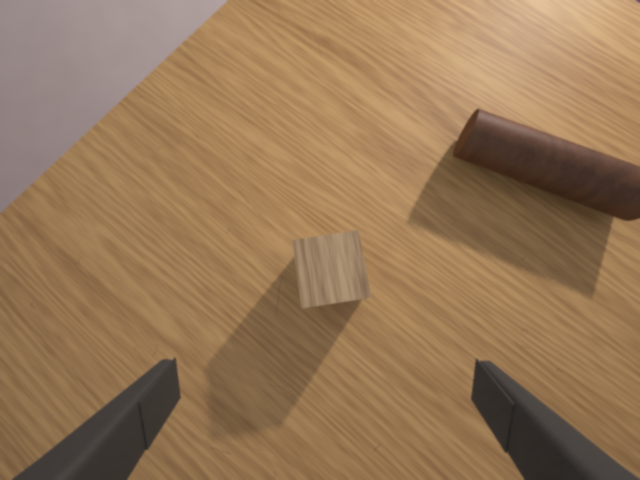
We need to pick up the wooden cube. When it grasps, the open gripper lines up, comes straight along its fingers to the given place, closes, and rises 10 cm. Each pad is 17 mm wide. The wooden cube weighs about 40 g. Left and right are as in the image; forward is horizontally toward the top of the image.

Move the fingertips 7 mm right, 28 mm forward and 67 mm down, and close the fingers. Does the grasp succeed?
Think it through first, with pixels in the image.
Open fingertips: [247, 301] and [425, 301]
Their height above the table: 34 mm
Way in: clear.
The fingers overlap it by 8 mm from their tips.
Width at the pads: 41 mm
Once gripped, the pads press on it about 5° from head-on.
Weight: about 40 g
Center of mass: [330, 271]
The pads can hold that.
Answer: Yes.

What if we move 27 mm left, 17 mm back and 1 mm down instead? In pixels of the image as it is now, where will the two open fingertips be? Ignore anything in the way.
[99, 426] and [397, 428]

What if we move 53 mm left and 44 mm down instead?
[115, 357] and [325, 358]
